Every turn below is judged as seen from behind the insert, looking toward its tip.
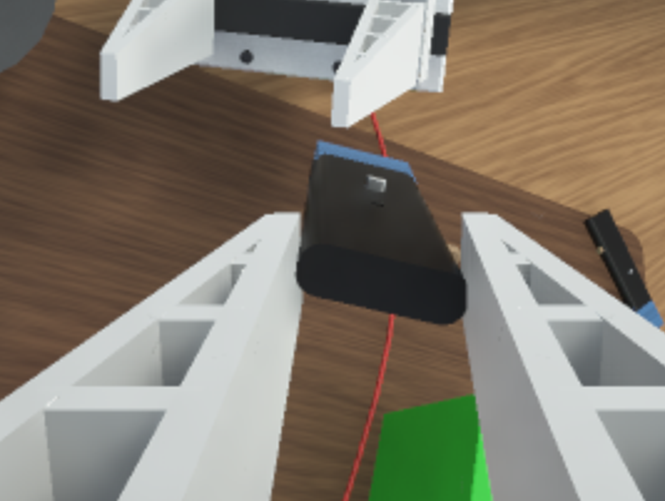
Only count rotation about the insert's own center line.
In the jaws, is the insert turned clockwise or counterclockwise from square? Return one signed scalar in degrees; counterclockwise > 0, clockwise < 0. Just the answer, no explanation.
-15
